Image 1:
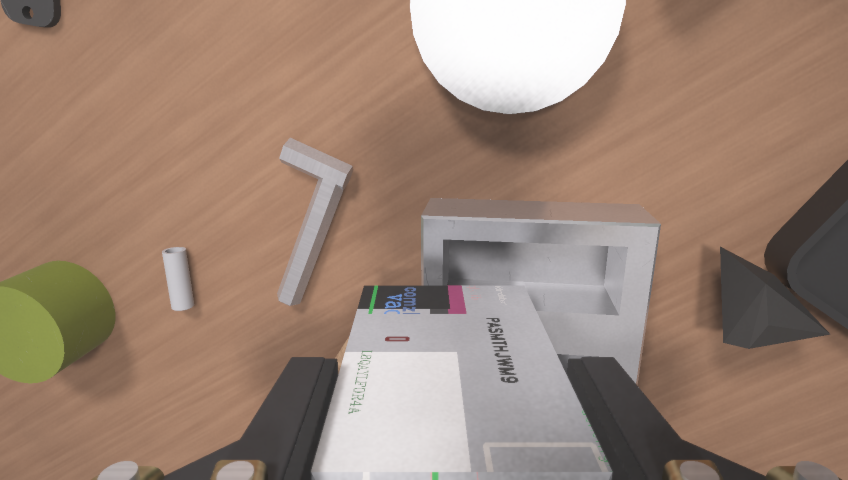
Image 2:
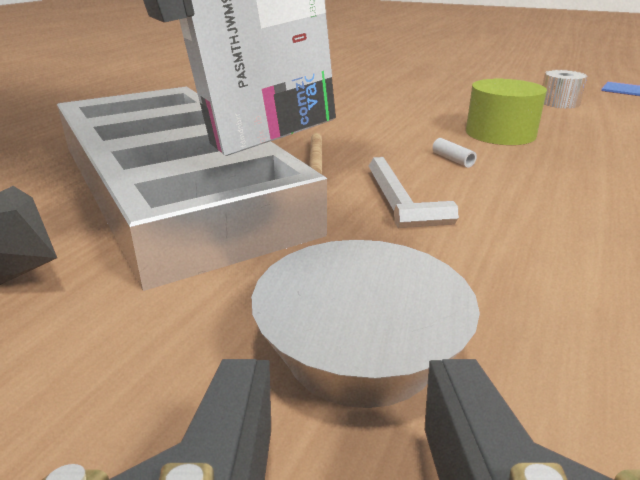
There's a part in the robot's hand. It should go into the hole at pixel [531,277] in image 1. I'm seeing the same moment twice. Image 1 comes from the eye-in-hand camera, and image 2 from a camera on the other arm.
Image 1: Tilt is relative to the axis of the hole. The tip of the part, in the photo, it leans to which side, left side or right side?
left
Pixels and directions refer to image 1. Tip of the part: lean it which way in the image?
Right
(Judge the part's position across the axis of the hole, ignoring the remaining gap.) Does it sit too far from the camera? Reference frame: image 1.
Yes.
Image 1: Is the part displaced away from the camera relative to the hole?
Yes
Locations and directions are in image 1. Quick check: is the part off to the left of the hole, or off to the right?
It's off to the left.
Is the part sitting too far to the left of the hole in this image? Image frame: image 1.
Yes
